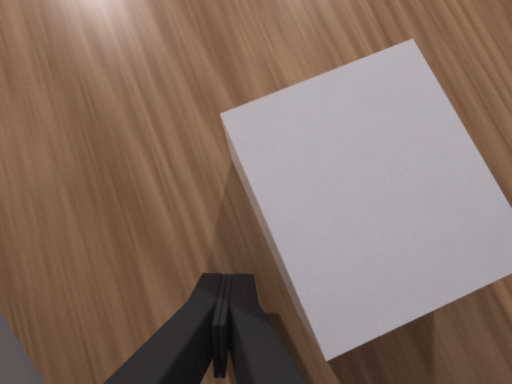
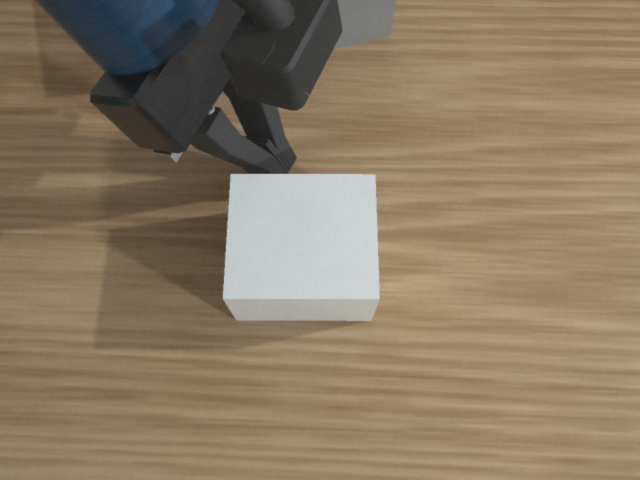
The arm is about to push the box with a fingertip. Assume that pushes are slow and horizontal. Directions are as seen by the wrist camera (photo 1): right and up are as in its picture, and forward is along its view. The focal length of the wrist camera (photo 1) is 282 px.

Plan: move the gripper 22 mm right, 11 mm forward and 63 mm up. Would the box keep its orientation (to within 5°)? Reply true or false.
false

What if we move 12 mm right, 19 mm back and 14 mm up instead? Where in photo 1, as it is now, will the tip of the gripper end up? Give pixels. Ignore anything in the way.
(256, 276)
